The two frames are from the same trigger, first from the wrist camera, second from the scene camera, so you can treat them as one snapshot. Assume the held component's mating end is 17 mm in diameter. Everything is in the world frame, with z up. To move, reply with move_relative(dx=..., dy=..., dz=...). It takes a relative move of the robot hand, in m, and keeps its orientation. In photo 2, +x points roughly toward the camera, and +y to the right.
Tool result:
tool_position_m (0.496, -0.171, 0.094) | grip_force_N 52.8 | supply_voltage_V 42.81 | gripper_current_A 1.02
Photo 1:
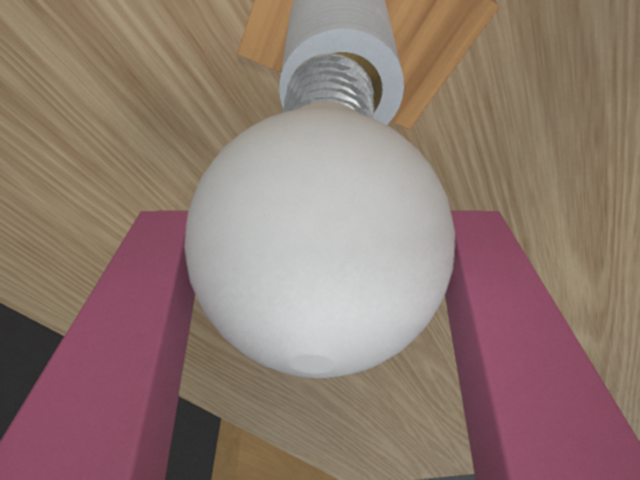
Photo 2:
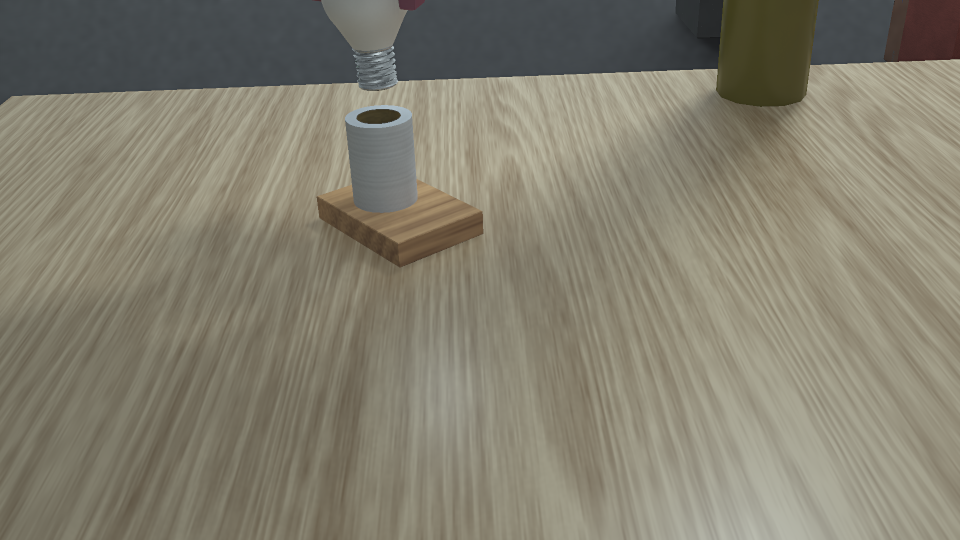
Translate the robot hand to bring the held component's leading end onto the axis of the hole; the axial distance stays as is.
move_relative(dx=0.007, dy=0.000, dz=0.000)
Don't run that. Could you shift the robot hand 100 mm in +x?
move_relative(dx=0.100, dy=0.000, dz=0.000)
